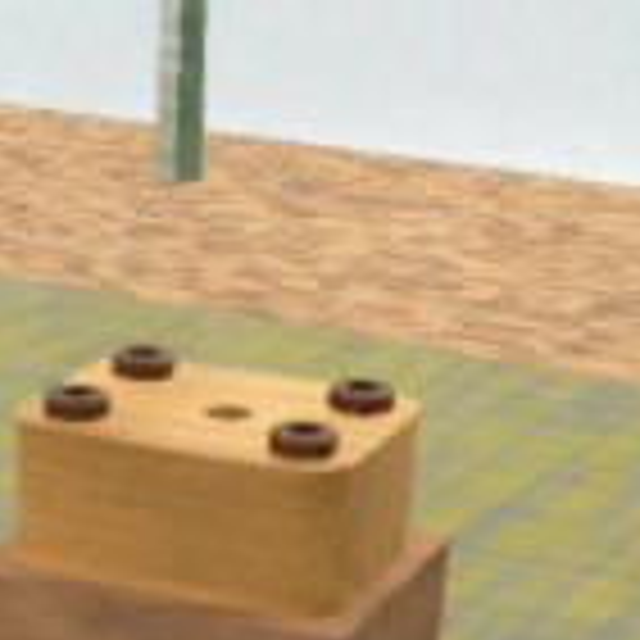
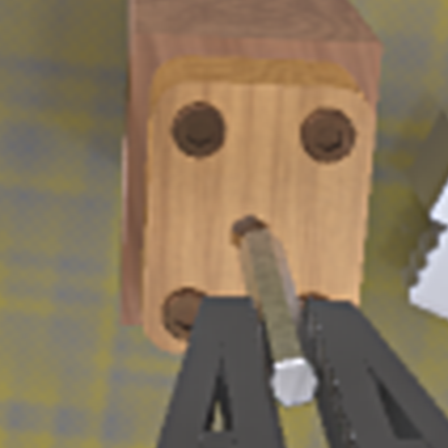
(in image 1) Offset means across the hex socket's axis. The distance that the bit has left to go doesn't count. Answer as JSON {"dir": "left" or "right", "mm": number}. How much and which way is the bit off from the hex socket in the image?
{"dir": "left", "mm": 5.6}
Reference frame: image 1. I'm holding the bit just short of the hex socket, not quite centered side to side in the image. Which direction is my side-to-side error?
Leftward.
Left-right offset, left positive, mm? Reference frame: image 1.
5.6 mm
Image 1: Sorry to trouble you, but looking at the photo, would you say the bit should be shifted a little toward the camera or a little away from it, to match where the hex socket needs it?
toward
